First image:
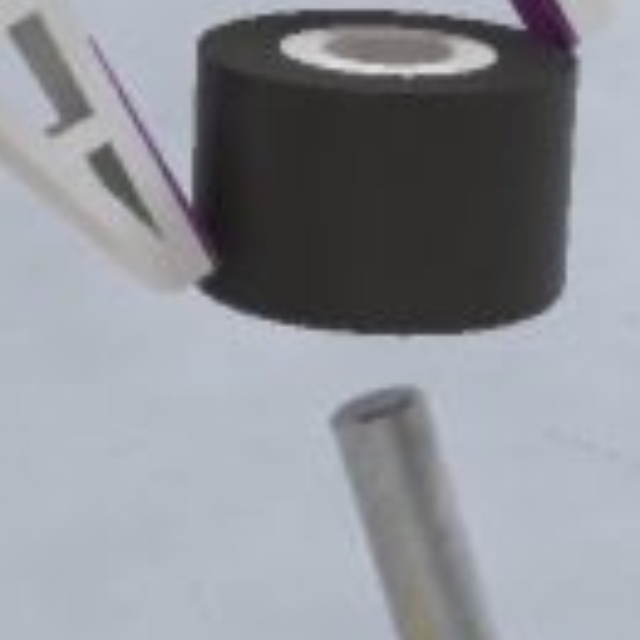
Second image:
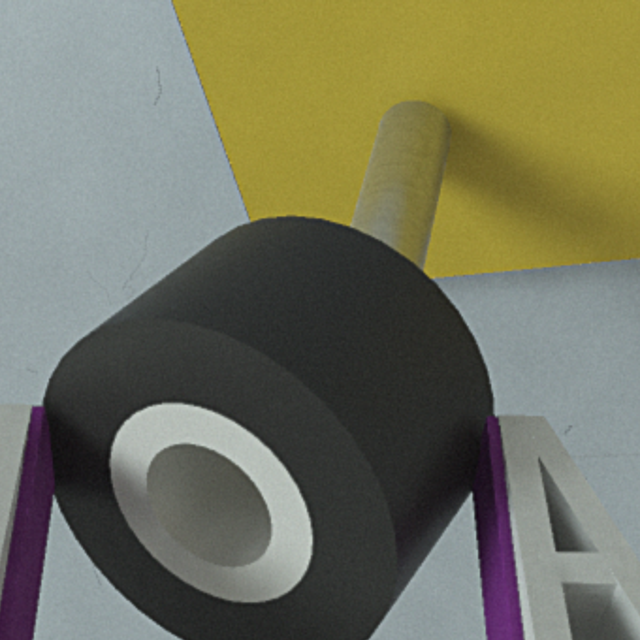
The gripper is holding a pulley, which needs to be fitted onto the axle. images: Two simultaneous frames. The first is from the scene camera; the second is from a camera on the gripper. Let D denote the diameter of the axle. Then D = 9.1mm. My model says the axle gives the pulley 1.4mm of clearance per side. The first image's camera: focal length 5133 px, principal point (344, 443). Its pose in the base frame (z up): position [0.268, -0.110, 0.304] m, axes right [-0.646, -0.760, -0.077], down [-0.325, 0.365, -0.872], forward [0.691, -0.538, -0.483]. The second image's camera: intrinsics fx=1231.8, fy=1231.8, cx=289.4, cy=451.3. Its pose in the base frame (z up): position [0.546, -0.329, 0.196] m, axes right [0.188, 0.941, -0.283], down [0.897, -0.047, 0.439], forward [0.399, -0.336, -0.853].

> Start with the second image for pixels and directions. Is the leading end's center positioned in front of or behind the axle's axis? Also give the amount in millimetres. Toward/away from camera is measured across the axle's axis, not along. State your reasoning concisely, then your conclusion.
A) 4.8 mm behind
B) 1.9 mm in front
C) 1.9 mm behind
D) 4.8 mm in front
The second image: leading end at (327, 382), axle at (361, 348)
The first image: leading end at (376, 286), axle at (375, 400)
Let g be the gap along the axis, d the offset away from the second image's camera, and s the offset to the right in the second image
s ≈ -2.3 mm
In the second image it looks 3.8 mm out along the axis: 0.68 g + 0.74 d + 0.01 s = 3.8
In the first image it looks 9.7 mm out along the axis: 0.98 g + 0.21 d - 0.03 s = 9.7
Solving: g = 10.9 mm, d = -4.8 mm
So: D

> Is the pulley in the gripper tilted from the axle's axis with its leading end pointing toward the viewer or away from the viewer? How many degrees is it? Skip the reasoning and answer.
away, 8°

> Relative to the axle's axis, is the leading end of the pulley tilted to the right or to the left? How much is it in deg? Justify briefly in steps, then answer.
Leading end at (327, 382)
20 mm back along its center line: (218, 496)
If it were straight, that would be at (284, 545)
The difference has a component of 75.7 px to the left
At about 12.09 px/mm, that's 75.7 / 12.09 = 6.3 mm
Its rear end leans asin(6.3 / 20) = 18° that way, so its leading end points to the right
So: right, 18°
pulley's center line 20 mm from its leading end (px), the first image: (387, 68)
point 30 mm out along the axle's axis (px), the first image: (278, 87)
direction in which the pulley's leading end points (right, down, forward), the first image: [-0.05, 0.96, 0.29]
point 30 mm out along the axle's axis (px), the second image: (304, 577)
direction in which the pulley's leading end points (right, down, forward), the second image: [0.47, -0.51, 0.72]
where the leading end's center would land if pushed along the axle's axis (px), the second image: (347, 308)
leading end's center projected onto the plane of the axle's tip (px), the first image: (410, 400)
